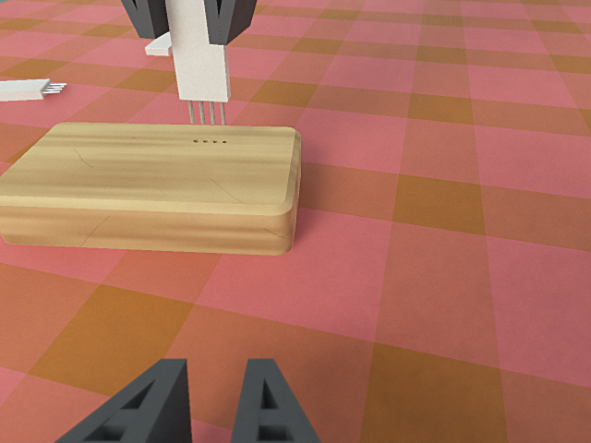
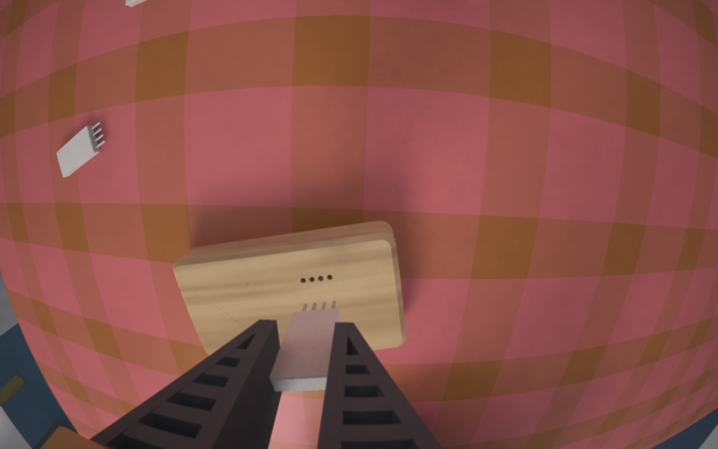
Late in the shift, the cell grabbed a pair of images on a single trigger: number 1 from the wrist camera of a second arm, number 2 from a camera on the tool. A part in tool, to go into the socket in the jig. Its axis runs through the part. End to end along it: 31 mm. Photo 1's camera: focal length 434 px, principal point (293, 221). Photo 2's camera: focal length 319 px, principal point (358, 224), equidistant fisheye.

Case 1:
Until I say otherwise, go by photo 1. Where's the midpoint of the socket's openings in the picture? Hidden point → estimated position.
(211, 141)

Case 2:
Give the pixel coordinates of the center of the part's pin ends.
(208, 123)

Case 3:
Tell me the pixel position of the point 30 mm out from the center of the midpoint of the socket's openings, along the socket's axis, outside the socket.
(192, 17)

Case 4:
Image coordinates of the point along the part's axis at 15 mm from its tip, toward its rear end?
(201, 60)

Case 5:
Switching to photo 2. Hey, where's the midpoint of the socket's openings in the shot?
(316, 279)

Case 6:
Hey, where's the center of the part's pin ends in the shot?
(319, 303)

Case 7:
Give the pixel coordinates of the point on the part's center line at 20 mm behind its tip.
(309, 349)

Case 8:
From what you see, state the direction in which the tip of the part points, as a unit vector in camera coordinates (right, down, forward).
[0.00, -0.25, 0.97]

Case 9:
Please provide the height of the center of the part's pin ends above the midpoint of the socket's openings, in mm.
7.0

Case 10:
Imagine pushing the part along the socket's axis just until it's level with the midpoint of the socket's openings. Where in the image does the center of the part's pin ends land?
(323, 291)

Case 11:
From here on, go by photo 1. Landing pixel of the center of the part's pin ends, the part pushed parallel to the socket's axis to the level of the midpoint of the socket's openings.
(212, 149)

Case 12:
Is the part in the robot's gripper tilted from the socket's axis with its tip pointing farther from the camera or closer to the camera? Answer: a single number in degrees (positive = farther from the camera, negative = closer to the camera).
-1.1

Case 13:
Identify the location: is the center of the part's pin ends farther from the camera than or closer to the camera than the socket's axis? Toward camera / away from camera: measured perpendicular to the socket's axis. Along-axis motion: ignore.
closer

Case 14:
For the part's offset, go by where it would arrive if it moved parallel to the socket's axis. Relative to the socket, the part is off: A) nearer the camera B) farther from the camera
A

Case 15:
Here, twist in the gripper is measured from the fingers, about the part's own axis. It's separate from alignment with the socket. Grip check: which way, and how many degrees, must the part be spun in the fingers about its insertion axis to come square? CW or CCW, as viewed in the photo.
CW 8.0°

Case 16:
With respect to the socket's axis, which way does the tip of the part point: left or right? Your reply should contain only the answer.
left

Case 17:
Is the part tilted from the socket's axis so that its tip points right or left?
left

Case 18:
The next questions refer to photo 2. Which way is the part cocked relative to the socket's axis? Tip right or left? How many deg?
0.7° left
